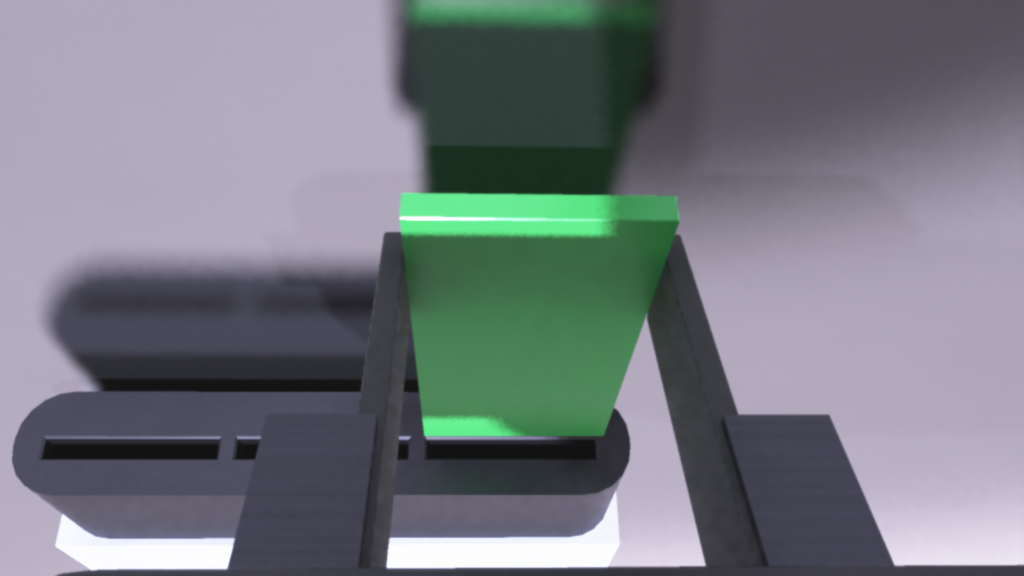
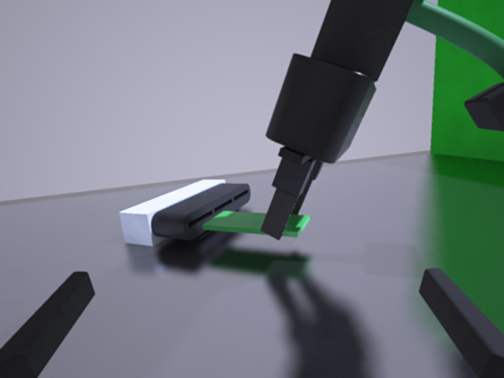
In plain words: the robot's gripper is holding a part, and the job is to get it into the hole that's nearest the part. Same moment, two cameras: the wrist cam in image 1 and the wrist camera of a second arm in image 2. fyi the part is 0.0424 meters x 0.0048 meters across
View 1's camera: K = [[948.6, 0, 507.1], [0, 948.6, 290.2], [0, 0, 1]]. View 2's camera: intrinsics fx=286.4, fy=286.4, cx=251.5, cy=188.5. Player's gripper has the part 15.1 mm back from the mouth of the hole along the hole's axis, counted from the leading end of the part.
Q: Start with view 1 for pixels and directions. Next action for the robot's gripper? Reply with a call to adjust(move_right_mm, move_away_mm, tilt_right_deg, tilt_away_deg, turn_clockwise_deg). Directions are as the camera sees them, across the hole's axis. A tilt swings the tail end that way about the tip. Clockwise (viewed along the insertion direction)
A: adjust(0.0, 0.0, 0, 0, 0)
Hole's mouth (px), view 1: (511, 448)
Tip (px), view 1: (514, 426)
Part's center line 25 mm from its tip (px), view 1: (519, 384)
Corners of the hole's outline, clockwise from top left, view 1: (426, 438), (595, 438), (596, 457), (426, 457)
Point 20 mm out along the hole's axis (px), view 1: (515, 419)
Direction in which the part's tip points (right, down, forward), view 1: [-0.04, 0.49, 0.87]
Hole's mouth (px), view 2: (201, 218)
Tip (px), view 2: (214, 219)
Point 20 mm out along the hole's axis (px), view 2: (218, 219)
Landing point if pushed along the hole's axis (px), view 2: (201, 218)
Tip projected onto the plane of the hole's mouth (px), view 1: (511, 448)
